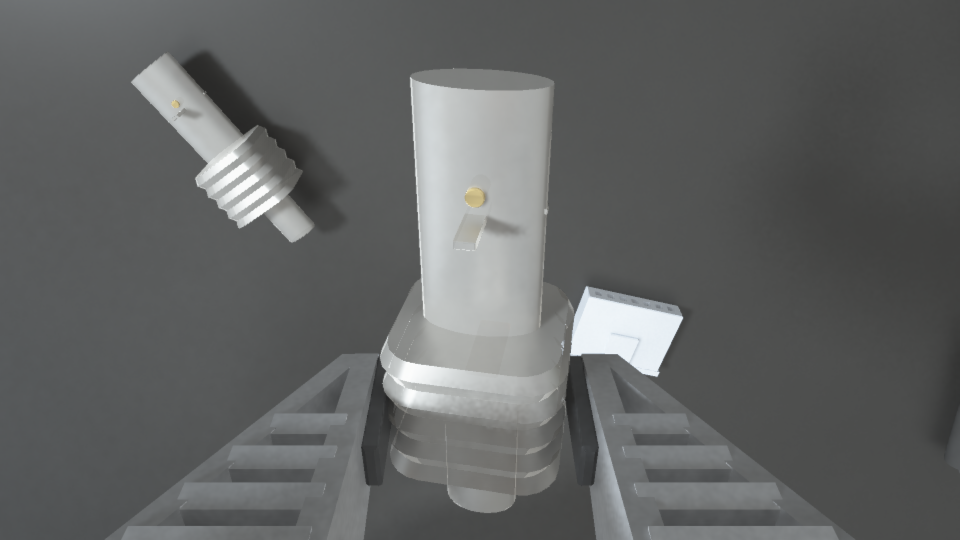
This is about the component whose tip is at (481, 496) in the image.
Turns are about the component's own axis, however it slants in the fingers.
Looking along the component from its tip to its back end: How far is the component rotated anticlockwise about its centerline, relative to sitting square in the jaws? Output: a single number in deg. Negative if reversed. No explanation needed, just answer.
11

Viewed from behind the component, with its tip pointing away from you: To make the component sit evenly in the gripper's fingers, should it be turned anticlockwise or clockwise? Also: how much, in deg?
11 degrees anticlockwise
